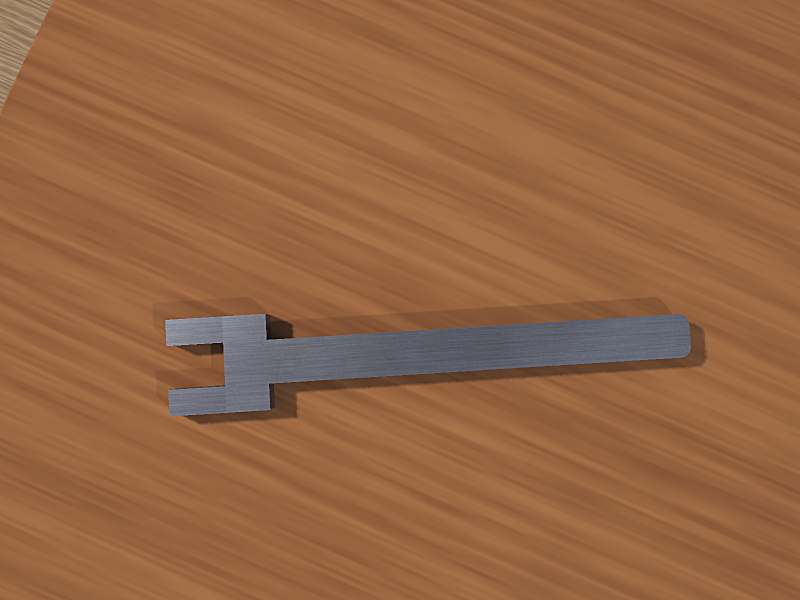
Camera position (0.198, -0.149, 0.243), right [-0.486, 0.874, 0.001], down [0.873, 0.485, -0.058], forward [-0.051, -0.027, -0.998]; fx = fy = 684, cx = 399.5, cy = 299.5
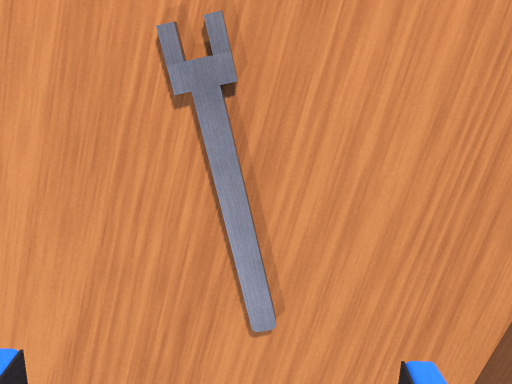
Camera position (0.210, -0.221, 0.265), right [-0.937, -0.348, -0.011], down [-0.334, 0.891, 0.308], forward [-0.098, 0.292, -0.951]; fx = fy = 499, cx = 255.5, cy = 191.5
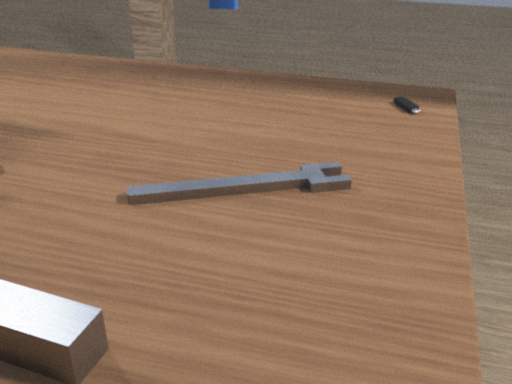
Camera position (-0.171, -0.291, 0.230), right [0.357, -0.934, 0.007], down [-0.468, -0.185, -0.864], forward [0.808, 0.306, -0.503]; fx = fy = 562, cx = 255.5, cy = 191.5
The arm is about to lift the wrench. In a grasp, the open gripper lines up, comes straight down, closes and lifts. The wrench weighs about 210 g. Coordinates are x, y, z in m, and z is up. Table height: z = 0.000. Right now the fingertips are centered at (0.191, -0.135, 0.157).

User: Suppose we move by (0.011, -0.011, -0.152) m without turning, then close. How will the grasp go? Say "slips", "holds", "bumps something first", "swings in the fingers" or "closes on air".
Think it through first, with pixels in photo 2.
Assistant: Open fingertips: (136, 169) and (314, 174)
Their height above the table: 0.005 m
Way in: clear.
The fingers overlap it by 0.004 m from their tips.
Width at the pads: 0.018 m
Once gripped, the pads press on it head-on.
Weight: about 210 g
Center of mass: (227, 173), 0.001 m horizontally from the middle of where it's gripped
The pads can hold that.
Answer: holds

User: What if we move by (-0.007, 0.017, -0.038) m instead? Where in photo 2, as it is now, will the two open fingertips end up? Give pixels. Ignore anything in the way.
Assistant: (85, 349) and (366, 357)

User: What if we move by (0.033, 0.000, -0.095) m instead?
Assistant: (49, 209) and (270, 216)

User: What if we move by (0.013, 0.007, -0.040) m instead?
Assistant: (37, 303) and (321, 311)
